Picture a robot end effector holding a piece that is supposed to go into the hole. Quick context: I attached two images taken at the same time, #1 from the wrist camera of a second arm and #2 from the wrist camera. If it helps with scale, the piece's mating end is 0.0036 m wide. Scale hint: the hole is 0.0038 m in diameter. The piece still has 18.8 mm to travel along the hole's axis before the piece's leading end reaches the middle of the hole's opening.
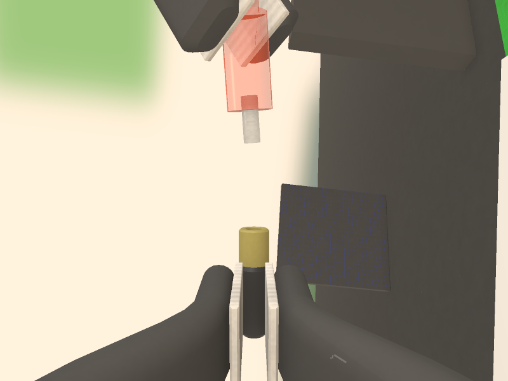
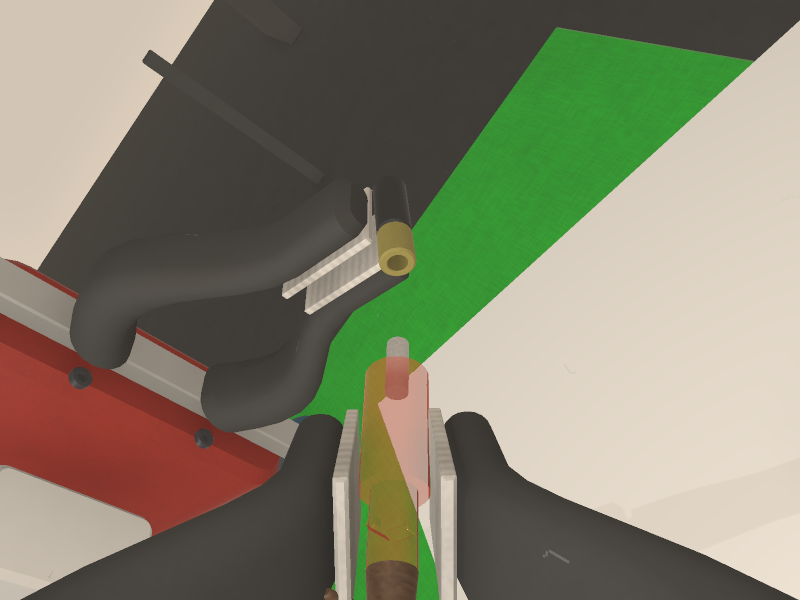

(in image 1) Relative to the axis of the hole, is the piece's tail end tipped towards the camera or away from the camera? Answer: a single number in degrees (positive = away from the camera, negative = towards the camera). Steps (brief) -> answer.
If it were straight, the piece would be seen about 92° from end-on
It's seen about 89° from end-on
Its tail end leans 92 - 89 = 3° towards the camera, so its tip points away from the camera
So: -3
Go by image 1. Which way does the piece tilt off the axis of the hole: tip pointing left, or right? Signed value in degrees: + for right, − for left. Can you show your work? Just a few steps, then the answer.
Tip at (252, 142)
20 mm back along its center line: (245, 46)
If it were straight, that would be at (252, 48)
The difference has a component of 6.2 px left
At about 4.75 px/mm, that's 6.2 / 4.75 = 1.3 mm
Its tail end leans asin(1.3 / 20) = 4° that way, so its tip points right
So: +4
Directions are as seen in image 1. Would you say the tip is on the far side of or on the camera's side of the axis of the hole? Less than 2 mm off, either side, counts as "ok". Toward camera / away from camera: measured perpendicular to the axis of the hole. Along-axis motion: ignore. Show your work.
Image 1: tip at (252, 142), hole at (253, 228)
Image 2: tip at (397, 343), hole at (397, 263)
Let g be the gap along the axis, d the offset away from image 1's camera, and s the offset to the right in image 1
s ≈ -0.4 mm
In image 1 it looks 18.4 mm out along the axis: 0.99 g + 0.16 d = 18.4
In image 2 it looks -1.4 mm across the axis (right is positive): 0.81 d + 0.58 s = -1.4
Solving: g = 18.8 mm, d = -1.4 mm
So: ok
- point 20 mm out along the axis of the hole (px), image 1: (253, 137)
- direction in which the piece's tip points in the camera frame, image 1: [0.06, 0.99, 0.13]
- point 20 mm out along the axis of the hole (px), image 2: (407, 346)
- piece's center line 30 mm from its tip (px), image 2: (393, 516)
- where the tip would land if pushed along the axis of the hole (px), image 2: (390, 266)
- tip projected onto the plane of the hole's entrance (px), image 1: (252, 229)
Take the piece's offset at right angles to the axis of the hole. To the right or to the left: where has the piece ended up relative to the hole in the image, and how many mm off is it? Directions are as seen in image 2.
To the left, 1.4 mm
